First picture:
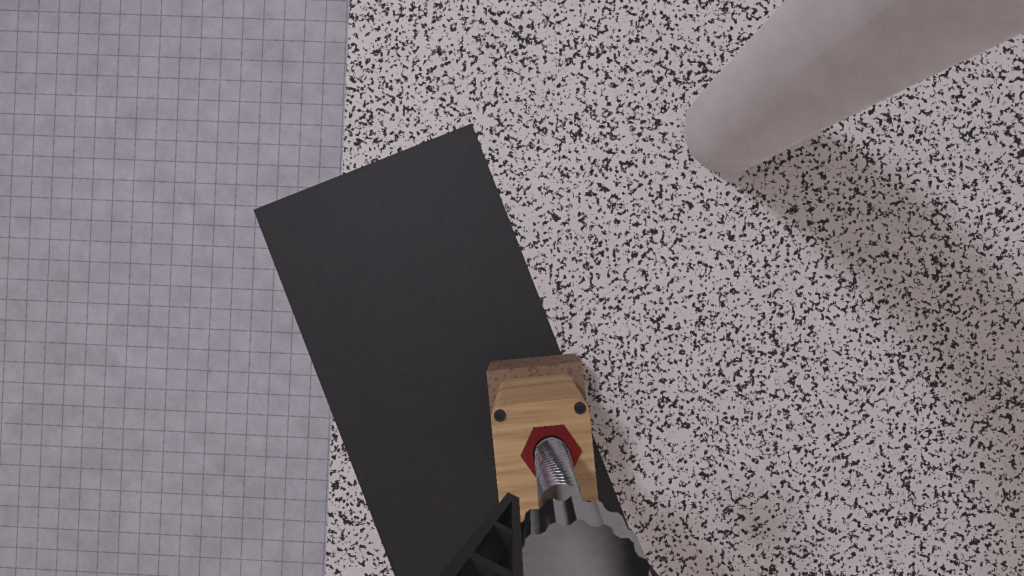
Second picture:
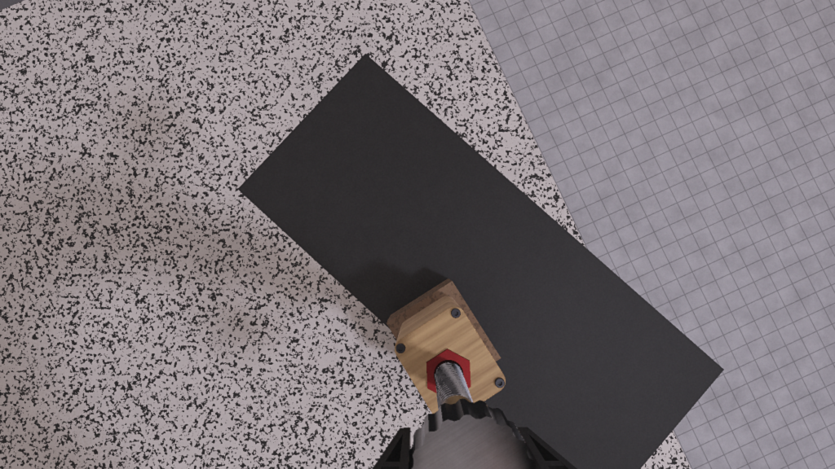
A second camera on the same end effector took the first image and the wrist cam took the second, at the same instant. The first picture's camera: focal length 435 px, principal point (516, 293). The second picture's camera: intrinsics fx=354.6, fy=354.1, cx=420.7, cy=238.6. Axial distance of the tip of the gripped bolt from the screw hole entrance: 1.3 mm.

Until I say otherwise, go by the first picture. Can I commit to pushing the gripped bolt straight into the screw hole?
Yes. It's lined up and straight, so push it straight in.
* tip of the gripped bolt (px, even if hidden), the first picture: (551, 453)
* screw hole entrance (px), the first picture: (551, 453)
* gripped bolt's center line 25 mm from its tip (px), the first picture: (554, 471)
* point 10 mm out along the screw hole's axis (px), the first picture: (552, 460)
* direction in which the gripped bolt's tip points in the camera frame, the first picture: [0.01, 0.00, 1.00]
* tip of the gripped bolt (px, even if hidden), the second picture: (448, 375)
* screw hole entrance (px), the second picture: (448, 374)
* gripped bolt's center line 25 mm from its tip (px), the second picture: (451, 388)
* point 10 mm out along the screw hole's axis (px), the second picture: (449, 379)
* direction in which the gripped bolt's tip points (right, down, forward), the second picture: [0.00, 0.06, 1.00]
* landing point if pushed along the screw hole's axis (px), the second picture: (448, 375)
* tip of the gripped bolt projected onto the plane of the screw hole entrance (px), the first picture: (551, 453)
